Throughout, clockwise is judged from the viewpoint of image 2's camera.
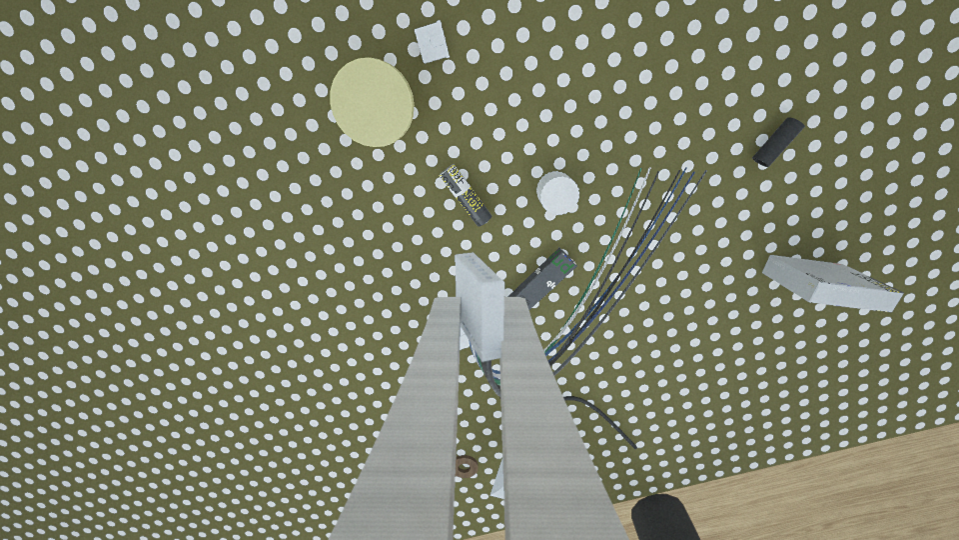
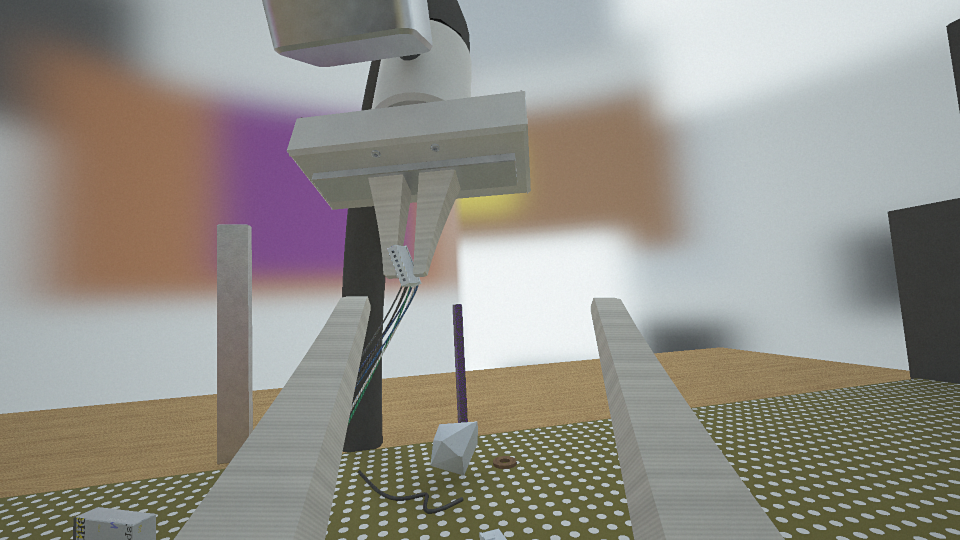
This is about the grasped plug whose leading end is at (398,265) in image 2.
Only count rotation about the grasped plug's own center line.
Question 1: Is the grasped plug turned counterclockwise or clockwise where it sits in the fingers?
Counterclockwise

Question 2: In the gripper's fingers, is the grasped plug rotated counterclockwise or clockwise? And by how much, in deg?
Counterclockwise, 19°
